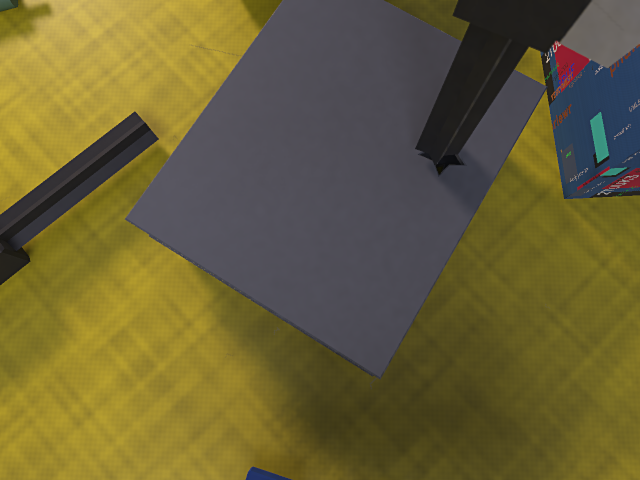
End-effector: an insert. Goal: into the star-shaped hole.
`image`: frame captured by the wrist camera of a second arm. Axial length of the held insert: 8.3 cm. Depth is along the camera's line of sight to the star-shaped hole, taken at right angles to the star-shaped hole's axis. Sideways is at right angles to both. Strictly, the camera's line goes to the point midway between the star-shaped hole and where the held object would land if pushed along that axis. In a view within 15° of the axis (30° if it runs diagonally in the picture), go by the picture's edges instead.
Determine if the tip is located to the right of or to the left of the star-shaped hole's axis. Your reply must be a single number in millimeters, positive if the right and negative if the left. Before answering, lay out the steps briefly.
Tip at (437, 145), star-shaped hole at (443, 152)
Gap along the axis ≈ 2.4 mm
Pushed straight in, it lands at (435, 148)
Its miss has a component of 9.3 px to the left
Scale that way ≈ 3.66 px/mm
Offset = 9.3 / 3.66 = 2.5 mm
Answer: -2.5
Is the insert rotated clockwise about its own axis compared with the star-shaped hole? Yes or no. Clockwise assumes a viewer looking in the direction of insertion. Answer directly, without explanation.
no
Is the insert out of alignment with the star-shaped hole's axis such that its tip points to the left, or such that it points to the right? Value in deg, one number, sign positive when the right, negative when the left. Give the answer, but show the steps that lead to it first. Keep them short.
Tip at (437, 145)
50 mm back along its center line: (499, 28)
If it were straight, that would be at (500, 29)
The difference has a component of 1.5 px to the left
At about 5.74 px/mm, that's 1.5 / 5.74 = 0.3 mm
Its top leans asin(0.3 / 50) = 0° that way
Answer: 0
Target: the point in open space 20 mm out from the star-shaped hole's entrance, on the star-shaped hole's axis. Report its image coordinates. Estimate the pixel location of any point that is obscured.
(463, 119)
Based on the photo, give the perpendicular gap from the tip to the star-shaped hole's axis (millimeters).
2.5 mm
